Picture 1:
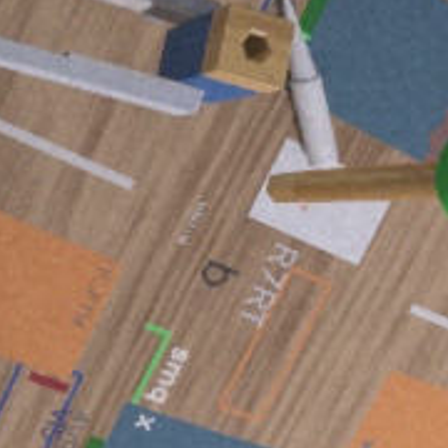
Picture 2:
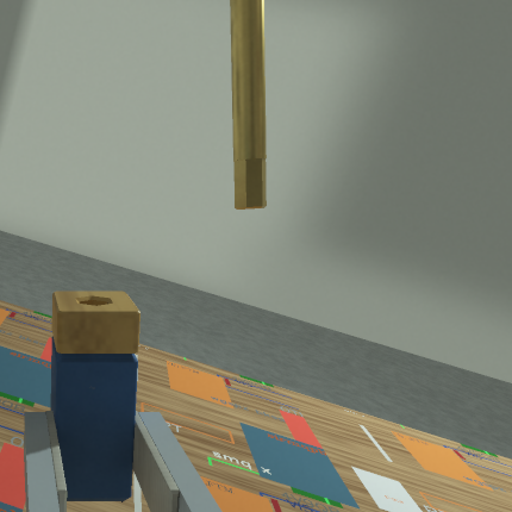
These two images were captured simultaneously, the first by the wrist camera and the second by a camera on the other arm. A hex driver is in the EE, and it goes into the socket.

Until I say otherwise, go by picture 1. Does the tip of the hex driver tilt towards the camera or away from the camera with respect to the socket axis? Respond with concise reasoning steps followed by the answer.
If it were straight, the hex driver would be seen about 27° from end-on
It's seen about 35° from end-on
Its tail end leans 35 - 27 = 8° away from the camera, so its tip points towards the camera
So: Towards
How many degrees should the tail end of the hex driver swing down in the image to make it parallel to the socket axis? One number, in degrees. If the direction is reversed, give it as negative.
1
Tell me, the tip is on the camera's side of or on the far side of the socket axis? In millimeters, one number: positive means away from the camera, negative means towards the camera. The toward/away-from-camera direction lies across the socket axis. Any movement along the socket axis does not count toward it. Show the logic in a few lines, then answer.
Picture 1: tip at (276, 187), socket at (256, 46)
Picture 2: tip at (250, 208), socket at (94, 300)
Let g be the gap along the axis, d the offset away from picture 1's camera, and s the offset downward in picture 1
s ≈ 30.9 mm
In picture 1 it looks -4.5 mm out along the axis: 0.45 g + 0.88 d - 0.15 s = -4.5
In picture 2 it looks 20.1 mm out along the axis: 0.97 g + 0.21 d + 0.12 s = 20.1
Solving: g = 19.0 mm, d = -9.5 mm
So: -9.5
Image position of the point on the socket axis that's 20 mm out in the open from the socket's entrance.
(297, 33)
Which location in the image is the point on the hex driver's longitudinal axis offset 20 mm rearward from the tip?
(337, 185)
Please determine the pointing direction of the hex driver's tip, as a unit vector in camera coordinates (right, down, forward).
[-0.55, 0.03, 0.84]
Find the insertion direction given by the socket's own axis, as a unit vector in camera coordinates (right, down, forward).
[-0.43, 0.00, 0.90]
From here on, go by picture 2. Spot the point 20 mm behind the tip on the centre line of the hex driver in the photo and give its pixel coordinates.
(248, 110)
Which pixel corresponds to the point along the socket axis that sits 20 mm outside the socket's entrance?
(97, 205)
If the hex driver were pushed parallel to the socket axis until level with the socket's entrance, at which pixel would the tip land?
(242, 297)
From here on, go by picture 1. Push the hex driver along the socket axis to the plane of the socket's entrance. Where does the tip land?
(238, 187)
